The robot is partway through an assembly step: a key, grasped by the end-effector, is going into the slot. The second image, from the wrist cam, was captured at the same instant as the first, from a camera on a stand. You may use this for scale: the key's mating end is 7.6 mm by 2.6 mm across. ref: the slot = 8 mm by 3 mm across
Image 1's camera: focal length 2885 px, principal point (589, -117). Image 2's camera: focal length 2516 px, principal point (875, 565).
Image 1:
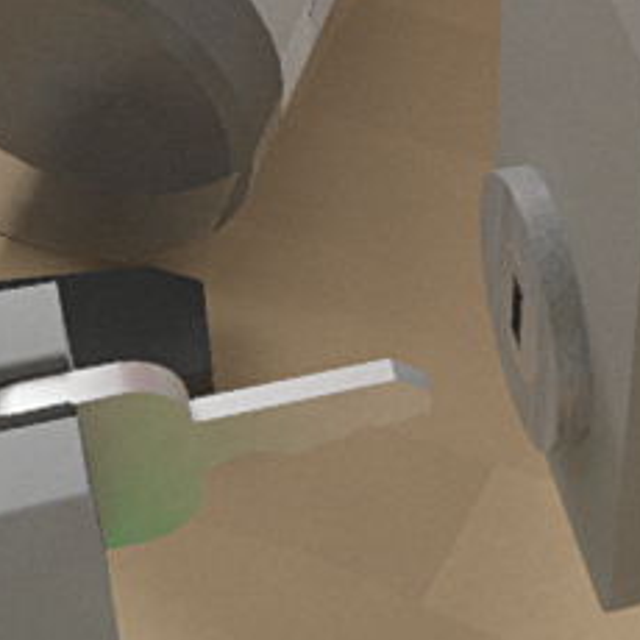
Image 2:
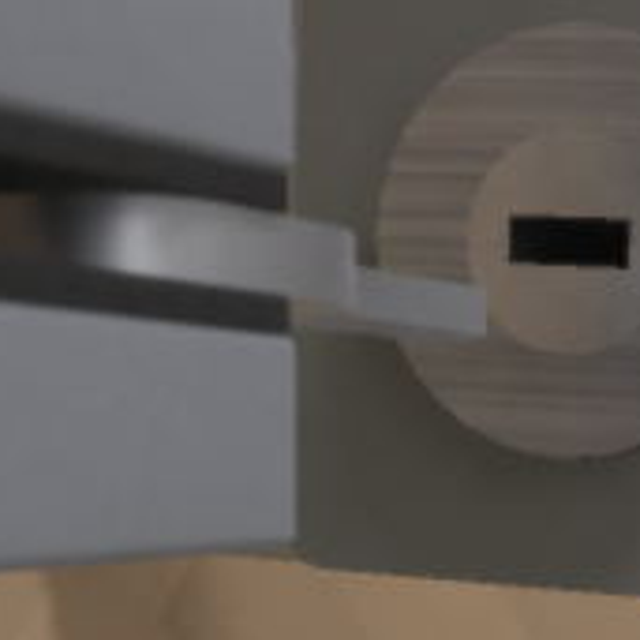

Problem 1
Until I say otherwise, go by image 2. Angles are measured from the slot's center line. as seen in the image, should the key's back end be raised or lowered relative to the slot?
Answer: it should be lowered.

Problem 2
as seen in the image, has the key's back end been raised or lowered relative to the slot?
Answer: it's been raised.

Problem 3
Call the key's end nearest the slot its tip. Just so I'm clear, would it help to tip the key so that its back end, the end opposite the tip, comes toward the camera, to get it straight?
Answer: Yes

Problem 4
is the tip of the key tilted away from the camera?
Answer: no

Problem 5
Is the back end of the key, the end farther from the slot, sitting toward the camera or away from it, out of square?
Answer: Away from it

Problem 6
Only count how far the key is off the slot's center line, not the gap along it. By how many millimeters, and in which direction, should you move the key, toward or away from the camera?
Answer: 2 mm toward the camera

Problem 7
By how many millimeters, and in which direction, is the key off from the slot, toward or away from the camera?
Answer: 2 mm away from the camera

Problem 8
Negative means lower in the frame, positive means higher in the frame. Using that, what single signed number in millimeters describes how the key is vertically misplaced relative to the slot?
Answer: -5 mm

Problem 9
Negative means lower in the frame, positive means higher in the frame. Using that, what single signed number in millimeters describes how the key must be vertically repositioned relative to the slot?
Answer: +5 mm

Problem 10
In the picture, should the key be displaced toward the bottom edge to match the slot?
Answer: No

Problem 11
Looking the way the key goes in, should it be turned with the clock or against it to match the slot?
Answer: With it

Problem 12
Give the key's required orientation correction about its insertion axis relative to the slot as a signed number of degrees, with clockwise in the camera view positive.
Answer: 5°

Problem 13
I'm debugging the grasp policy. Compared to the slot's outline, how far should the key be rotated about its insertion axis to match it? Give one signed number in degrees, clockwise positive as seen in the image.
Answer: 5°
